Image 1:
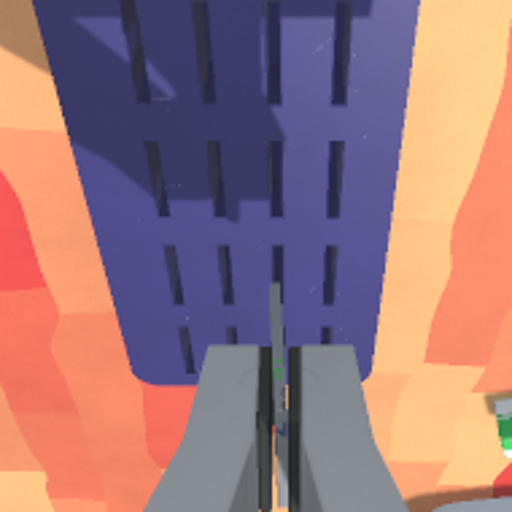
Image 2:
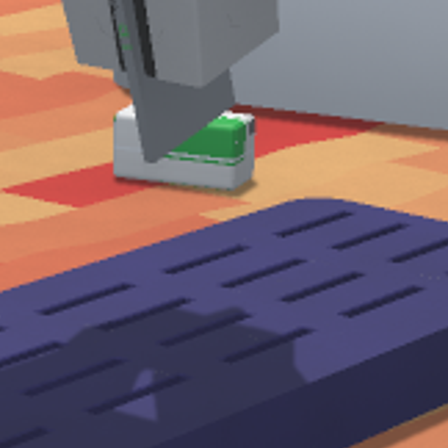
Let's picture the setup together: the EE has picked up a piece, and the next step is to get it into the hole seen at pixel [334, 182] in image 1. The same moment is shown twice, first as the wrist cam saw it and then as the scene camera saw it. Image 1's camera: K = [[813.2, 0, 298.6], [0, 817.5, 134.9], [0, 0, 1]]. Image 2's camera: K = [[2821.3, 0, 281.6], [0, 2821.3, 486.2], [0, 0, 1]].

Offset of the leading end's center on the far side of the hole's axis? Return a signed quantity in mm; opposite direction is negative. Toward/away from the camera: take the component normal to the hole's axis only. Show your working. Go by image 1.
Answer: Image 1: leading end at [275, 329], hole at [334, 182]
Image 2: leading end at [191, 133], hole at [86, 298]
Let g be the gap along the axis, d the offset away from image 1's camera, and s the offset to the right in image 1
s ≈ -12.7 mm
In image 1 it looks 29.1 mm out along the axis: 0.74 g + 0.67 d + 0.03 s = 29.1
In image 2 it looks 28.4 mm out along the axis: 0.96 g + 0.23 d + 0.17 s = 28.4
Solving: g = 29.0 mm, d = 12.0 mm
So: +12.0
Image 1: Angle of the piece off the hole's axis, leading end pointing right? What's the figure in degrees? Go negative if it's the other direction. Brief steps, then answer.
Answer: Leading end at [275, 329]
30 mm back along its center line: [282, 451]
If it were straight, that would be at [272, 478]
The difference has a component of 11.2 px right
At about 5.78 px/mm, that's 11.2 / 5.78 = 1.9 mm
Its rear end leans asin(1.9 / 30) = 4° that way, so its leading end points left
So: -4
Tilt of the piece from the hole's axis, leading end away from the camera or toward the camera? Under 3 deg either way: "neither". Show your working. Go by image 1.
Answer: If it were straight, the piece would be seen about 58° from end-on
It's seen about 42° from end-on
Its rear end leans 58 - 42 = 16° toward the camera, so its leading end points away from the camera
So: away
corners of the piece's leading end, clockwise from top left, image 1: [268, 282], [279, 282], [281, 372], [271, 373]
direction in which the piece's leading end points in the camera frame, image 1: [-0.06, -0.48, 0.87]
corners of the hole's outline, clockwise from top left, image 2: [35, 311], [124, 282], [136, 285], [47, 315]
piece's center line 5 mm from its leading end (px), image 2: [185, 106]
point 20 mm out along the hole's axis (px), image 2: [89, 185]
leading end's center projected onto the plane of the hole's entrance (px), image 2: [185, 298]
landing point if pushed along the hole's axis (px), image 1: [278, 217]
